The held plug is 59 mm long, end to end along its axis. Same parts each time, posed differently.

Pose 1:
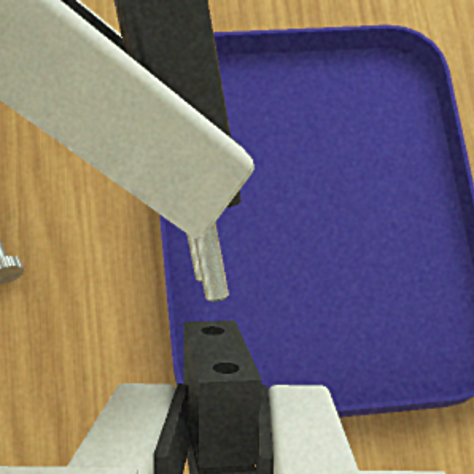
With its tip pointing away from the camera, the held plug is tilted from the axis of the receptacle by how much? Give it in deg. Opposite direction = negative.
-5
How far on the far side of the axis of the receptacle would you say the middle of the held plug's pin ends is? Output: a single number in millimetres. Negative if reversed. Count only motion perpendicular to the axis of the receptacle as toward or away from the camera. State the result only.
6.4

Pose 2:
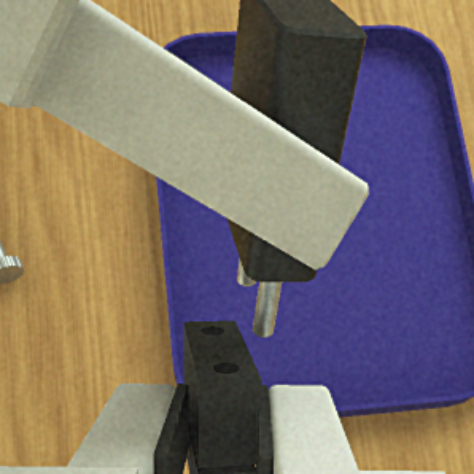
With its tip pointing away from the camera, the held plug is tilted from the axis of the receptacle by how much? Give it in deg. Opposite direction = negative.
15
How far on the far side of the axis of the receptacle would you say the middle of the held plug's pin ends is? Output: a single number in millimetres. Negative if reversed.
15.5
